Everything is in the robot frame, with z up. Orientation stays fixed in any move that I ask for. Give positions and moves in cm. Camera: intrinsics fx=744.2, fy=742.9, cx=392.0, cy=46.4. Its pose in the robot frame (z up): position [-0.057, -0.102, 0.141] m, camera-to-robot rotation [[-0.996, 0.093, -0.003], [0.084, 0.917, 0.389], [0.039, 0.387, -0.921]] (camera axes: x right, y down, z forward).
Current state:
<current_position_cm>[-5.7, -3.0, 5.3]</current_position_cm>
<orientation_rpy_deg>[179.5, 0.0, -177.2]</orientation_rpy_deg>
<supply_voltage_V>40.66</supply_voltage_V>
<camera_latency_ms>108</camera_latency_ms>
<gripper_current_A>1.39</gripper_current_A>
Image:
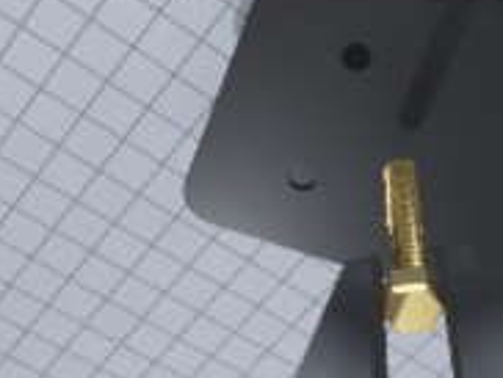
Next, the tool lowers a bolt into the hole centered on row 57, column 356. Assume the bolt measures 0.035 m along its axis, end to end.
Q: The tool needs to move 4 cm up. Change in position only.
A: [0.0, 0.0, 4.0]
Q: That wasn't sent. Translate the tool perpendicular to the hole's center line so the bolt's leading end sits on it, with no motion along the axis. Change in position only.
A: [0.6, -1.9, 0.0]
